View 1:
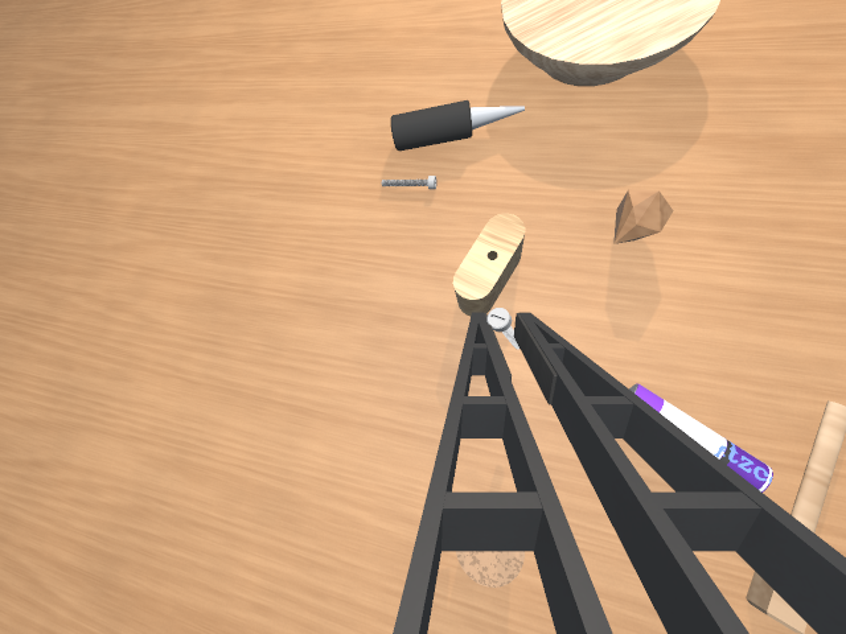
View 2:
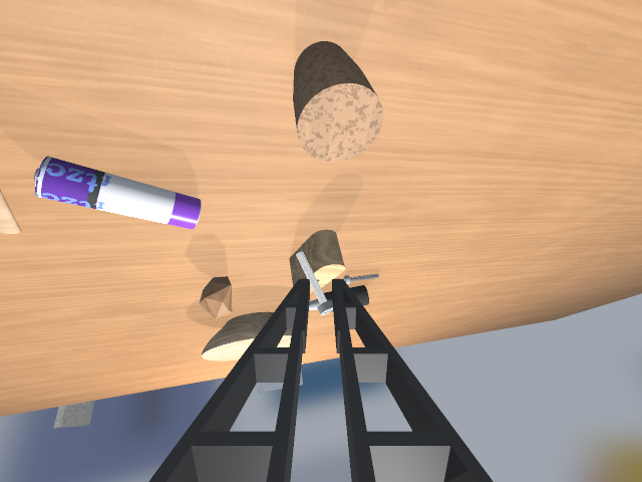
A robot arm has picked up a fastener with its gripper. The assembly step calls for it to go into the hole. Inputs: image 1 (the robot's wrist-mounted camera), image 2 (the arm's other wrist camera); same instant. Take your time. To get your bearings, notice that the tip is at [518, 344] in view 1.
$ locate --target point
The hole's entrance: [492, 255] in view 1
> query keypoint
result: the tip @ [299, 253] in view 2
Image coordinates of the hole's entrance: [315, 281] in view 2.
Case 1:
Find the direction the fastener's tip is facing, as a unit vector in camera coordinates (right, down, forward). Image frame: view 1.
[0.44, 0.35, 0.83]

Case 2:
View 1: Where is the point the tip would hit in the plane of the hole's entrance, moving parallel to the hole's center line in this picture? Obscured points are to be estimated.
[518, 345]

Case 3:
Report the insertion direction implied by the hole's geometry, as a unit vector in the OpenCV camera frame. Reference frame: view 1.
[0.18, 0.31, 0.93]

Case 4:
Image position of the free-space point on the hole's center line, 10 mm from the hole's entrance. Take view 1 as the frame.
[492, 244]

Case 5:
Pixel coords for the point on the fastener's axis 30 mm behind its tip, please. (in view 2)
[326, 307]

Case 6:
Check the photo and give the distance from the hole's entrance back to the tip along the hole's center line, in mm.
0.6 mm

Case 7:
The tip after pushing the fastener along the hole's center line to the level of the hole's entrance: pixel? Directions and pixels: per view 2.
[299, 252]

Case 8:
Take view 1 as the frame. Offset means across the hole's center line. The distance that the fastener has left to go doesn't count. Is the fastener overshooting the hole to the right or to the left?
right

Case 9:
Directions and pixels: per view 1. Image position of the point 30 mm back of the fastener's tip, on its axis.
[499, 319]

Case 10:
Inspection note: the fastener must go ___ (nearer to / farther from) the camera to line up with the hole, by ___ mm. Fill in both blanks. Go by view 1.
Farther from, 40.2 mm

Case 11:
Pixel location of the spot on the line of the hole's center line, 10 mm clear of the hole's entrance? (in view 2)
[318, 295]

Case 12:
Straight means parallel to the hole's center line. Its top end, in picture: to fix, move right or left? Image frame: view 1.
right

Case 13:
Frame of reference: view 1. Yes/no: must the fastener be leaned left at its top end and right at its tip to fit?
no

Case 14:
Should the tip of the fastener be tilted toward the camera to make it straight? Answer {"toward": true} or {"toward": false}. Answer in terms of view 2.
{"toward": false}

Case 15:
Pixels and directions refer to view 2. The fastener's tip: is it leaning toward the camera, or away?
toward
